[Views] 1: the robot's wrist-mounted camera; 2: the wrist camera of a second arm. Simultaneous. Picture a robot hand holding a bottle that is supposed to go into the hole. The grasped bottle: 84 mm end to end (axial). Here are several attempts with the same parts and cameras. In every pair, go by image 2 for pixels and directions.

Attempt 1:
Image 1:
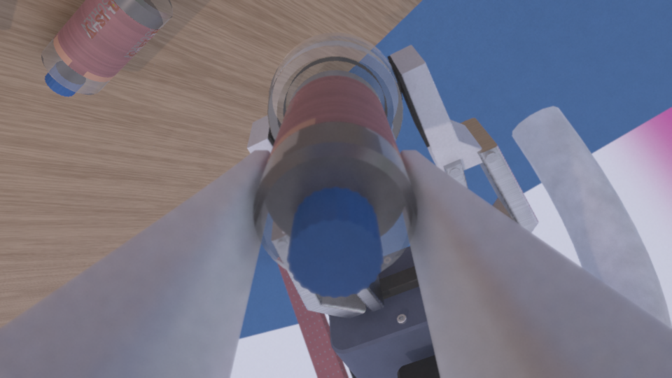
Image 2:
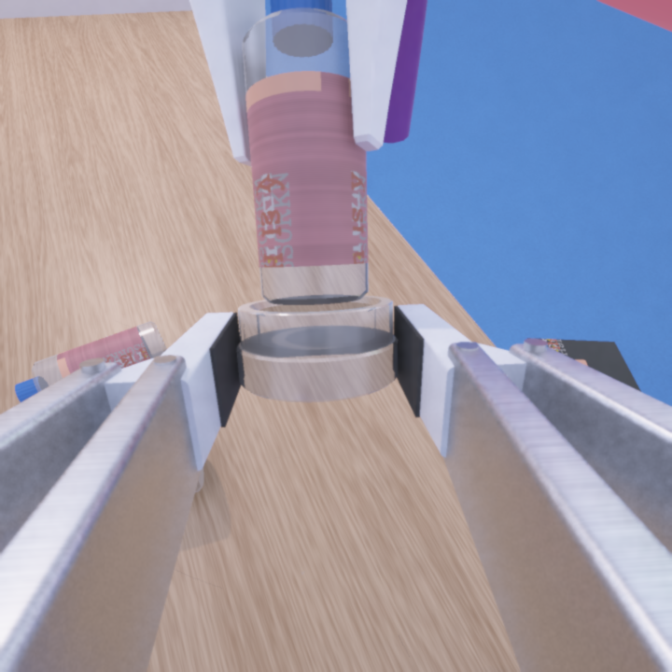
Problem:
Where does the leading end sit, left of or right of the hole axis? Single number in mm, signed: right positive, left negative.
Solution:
0.0
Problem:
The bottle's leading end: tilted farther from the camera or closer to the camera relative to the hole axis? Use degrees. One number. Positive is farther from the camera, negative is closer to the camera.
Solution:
0
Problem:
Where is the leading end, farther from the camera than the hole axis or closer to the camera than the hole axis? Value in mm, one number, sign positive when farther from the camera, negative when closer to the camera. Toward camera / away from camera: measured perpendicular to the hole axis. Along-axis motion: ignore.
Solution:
0.0
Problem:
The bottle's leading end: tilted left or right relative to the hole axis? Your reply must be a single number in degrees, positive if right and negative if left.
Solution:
0
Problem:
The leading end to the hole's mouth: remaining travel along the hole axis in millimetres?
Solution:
1.1 mm

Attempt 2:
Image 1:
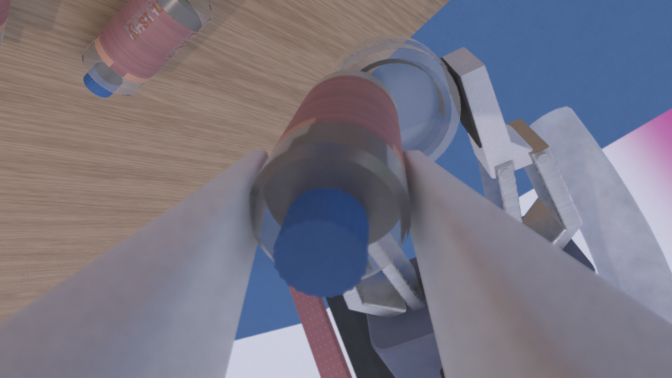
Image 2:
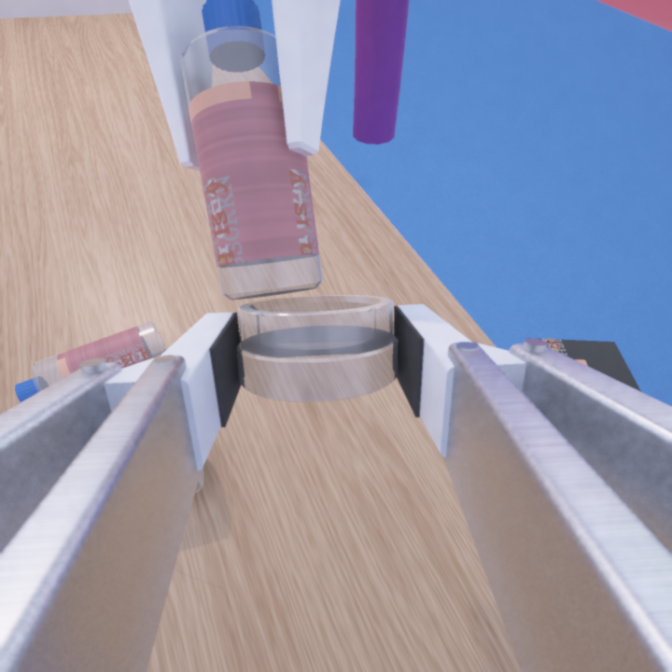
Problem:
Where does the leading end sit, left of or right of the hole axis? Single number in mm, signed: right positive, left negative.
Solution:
-13.4
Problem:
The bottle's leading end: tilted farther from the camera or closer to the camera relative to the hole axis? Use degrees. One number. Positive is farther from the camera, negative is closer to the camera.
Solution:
-2
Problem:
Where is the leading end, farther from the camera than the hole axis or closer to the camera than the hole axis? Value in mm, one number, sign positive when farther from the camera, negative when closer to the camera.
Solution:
+8.8
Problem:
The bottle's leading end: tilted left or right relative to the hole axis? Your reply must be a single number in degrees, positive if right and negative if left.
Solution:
+5
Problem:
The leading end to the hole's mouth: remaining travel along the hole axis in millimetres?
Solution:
2.8 mm

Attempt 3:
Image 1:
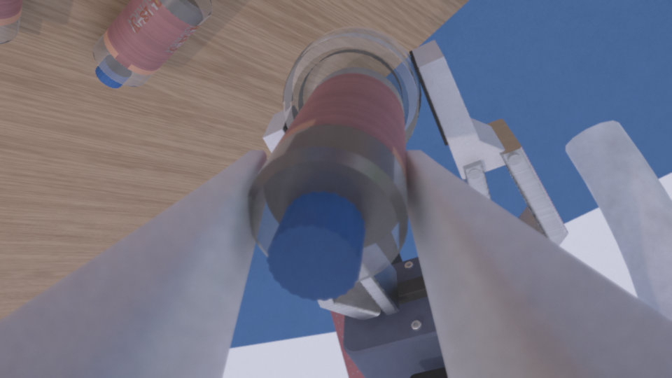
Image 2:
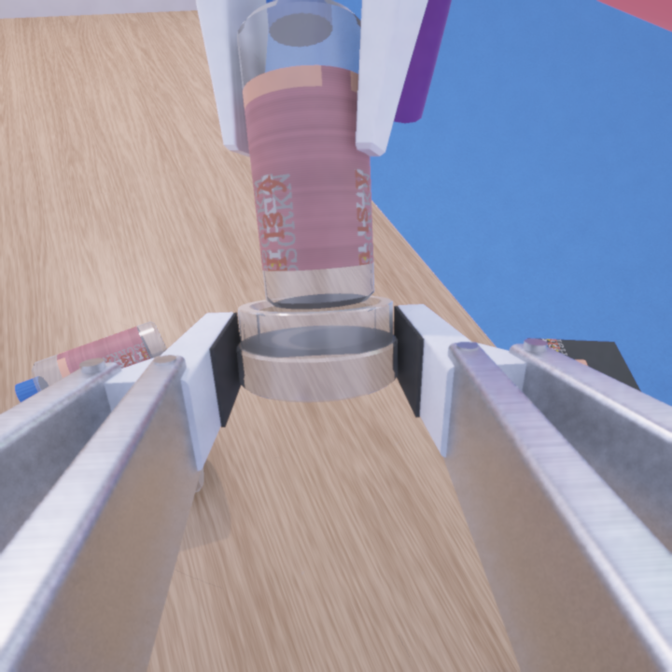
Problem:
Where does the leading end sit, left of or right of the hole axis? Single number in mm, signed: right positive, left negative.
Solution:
+1.6
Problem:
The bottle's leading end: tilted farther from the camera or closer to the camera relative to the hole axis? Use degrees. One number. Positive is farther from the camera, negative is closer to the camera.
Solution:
+2
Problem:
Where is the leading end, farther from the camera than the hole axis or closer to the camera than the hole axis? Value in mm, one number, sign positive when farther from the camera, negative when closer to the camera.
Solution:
-2.5
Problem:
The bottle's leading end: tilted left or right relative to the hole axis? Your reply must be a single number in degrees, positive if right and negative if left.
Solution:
+2
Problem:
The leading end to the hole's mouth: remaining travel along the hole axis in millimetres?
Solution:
0.9 mm

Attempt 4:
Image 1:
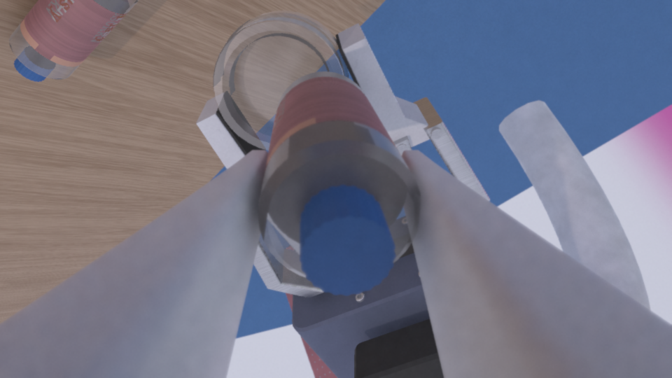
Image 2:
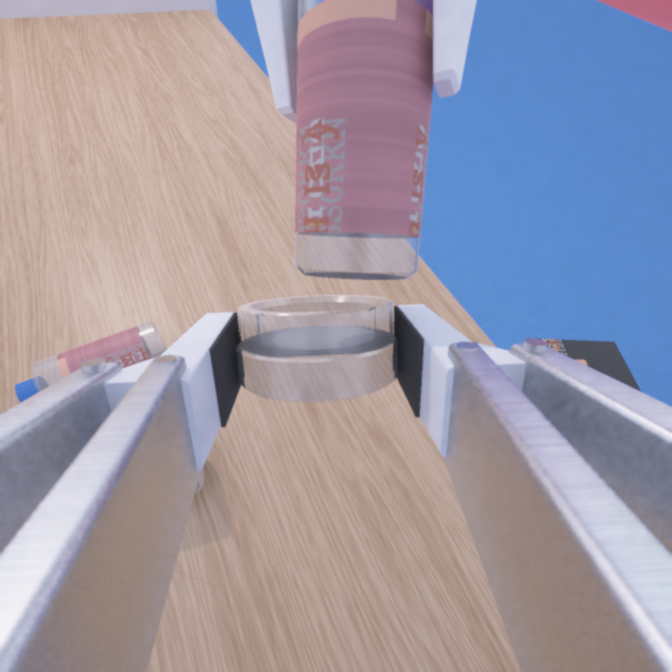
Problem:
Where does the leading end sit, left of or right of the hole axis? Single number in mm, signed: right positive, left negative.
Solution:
+12.0
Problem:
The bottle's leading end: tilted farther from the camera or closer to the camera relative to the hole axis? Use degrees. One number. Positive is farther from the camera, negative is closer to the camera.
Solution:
+1
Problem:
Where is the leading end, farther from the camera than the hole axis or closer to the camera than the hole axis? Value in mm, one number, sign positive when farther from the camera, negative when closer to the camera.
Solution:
-13.5
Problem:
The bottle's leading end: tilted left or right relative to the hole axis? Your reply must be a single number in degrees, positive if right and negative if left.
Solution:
-4
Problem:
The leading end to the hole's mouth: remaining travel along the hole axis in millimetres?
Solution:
8.7 mm

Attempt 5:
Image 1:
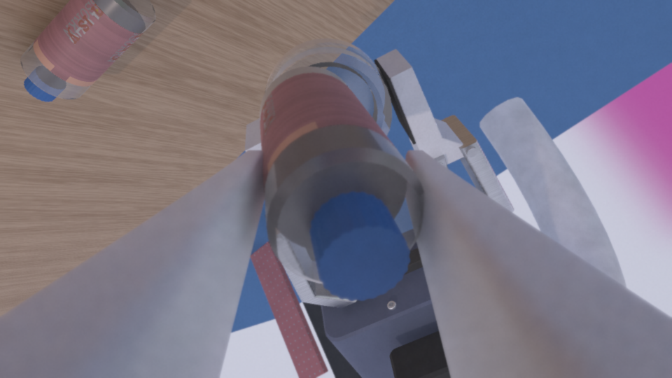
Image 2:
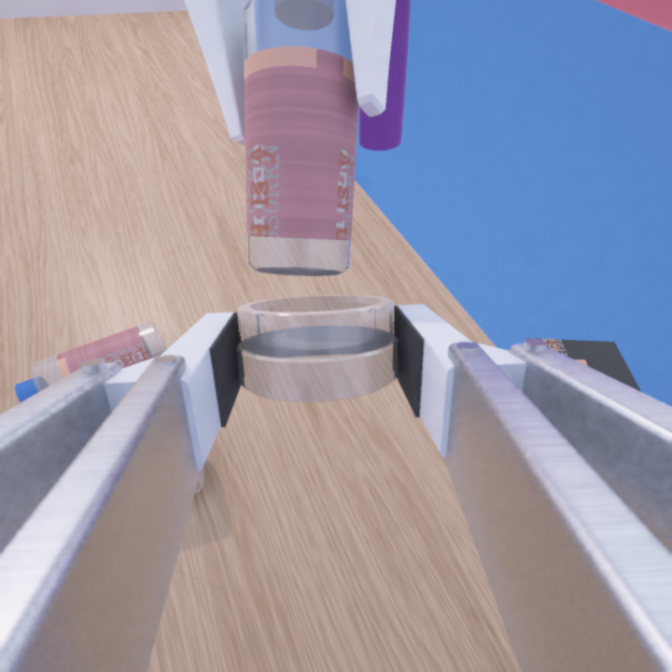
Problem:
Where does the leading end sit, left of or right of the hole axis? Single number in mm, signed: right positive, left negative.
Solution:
-4.9
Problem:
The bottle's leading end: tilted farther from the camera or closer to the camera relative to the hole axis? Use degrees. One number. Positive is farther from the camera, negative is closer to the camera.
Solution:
+4
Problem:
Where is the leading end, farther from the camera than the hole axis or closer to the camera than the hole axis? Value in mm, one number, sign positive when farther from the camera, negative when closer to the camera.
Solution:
+8.4
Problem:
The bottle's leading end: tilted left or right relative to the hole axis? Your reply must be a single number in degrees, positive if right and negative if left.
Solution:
-5
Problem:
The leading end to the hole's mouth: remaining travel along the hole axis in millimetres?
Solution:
9.9 mm
